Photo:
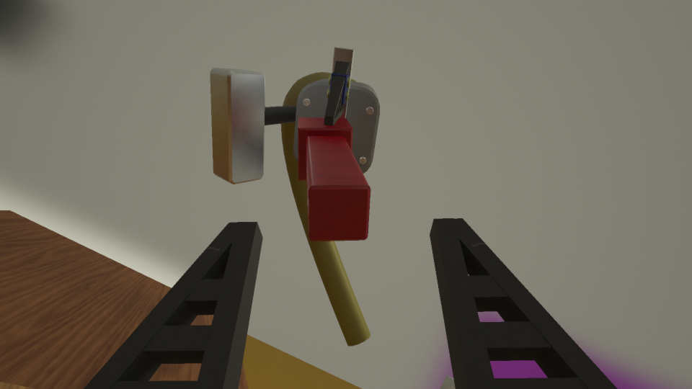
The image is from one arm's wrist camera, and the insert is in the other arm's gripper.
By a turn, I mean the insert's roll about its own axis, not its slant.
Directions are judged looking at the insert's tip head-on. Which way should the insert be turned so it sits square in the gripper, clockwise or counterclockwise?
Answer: Clockwise
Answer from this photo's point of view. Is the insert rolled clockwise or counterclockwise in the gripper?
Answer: Counterclockwise
